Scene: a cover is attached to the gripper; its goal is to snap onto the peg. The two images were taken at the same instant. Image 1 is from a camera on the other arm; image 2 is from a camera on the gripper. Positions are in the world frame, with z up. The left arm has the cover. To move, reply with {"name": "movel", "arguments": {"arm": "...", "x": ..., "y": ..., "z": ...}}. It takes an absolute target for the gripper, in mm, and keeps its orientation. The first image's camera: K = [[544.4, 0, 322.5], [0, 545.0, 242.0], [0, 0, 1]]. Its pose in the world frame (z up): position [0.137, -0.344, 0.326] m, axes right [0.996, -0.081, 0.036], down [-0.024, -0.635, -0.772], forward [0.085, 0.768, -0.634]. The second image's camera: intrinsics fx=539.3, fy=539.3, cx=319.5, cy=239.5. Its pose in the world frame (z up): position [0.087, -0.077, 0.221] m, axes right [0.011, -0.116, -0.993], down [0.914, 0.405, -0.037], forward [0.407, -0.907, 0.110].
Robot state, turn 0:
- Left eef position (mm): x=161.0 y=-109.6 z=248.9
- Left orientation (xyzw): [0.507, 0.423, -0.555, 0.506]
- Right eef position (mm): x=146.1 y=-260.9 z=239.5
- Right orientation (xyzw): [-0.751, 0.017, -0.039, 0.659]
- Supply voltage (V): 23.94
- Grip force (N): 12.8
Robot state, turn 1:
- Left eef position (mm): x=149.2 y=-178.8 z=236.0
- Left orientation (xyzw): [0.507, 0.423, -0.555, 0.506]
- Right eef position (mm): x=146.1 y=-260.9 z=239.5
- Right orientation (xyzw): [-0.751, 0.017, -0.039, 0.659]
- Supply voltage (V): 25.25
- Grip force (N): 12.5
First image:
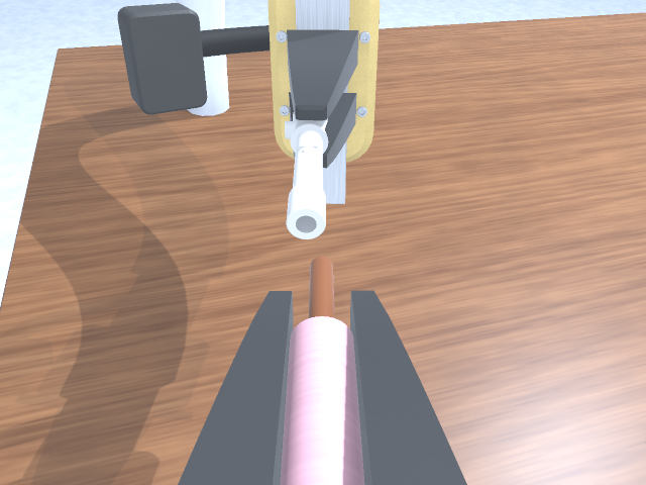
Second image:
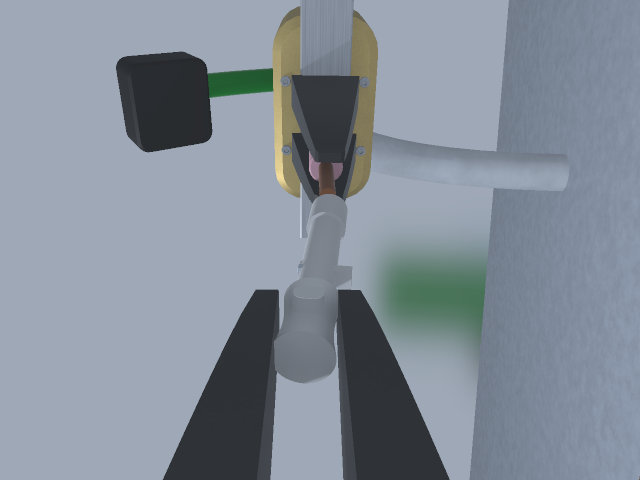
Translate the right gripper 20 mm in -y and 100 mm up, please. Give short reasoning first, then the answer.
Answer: Now at x=146.1 y=-260.9 z=239.5
Move by x=0.0 y=-20.0 z=100.0
x: 146.1 + 0.0 = 146.1
y: -260.9 - 20.0 = -280.9
z: 239.5 + 100.0 = 339.5
So: {"name": "movel", "arguments": {"arm": "right", "x": 146.1, "y": -280.9, "z": 339.5}}
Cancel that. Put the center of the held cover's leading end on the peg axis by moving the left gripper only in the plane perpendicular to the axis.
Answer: {"name": "movel", "arguments": {"arm": "left", "x": 153.3, "y": -179.1, "z": 236.0}}
